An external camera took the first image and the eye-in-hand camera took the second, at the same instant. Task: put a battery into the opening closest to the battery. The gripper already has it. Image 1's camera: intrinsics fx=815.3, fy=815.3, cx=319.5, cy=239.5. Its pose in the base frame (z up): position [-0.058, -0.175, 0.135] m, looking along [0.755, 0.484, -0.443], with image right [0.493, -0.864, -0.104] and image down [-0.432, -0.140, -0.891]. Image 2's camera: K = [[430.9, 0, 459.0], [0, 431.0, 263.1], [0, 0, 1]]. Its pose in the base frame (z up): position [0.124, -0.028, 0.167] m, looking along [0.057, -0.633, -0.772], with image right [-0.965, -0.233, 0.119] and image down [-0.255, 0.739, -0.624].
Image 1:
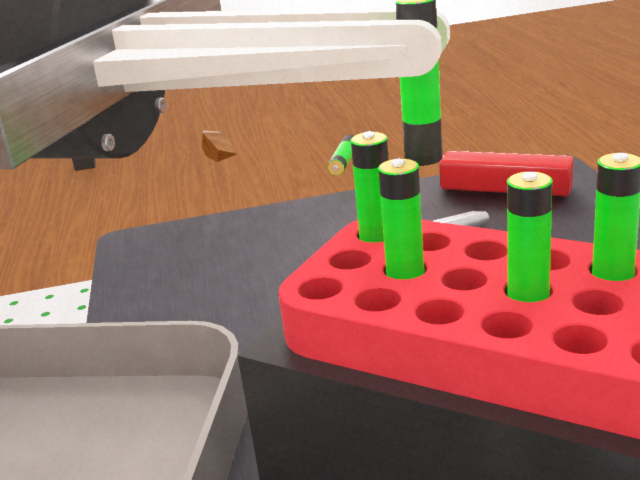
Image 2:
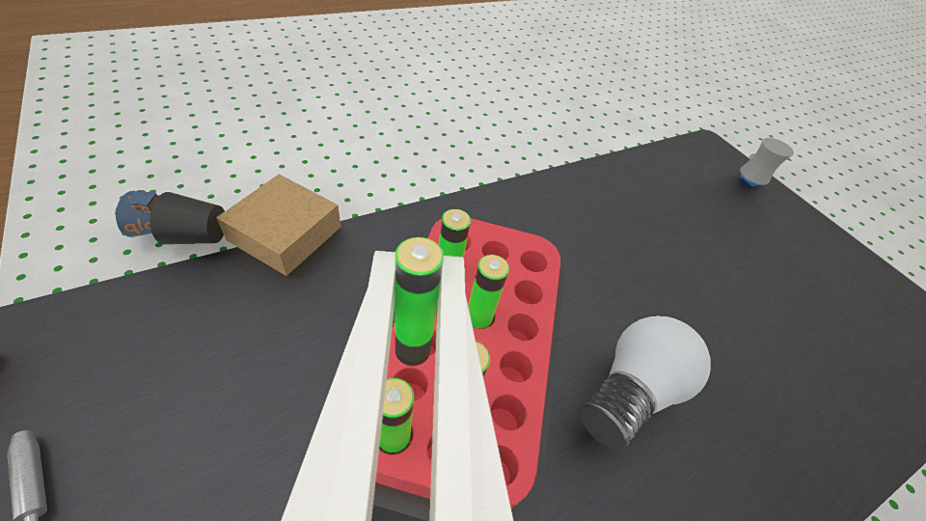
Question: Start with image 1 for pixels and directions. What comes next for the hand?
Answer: It's lined up and straight, so slide it straight in.
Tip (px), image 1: [423, 159]
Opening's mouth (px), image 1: [429, 240]
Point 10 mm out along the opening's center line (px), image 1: [427, 209]
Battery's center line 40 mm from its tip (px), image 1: [416, 14]
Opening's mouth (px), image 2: [410, 383]
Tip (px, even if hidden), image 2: [412, 350]
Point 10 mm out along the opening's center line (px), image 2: [411, 371]
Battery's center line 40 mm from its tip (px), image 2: [418, 265]
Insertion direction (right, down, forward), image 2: [-0.12, 0.62, 0.77]
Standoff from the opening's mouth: 25.4 mm
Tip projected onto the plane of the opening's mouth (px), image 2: [410, 385]
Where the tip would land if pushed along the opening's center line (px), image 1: [427, 240]
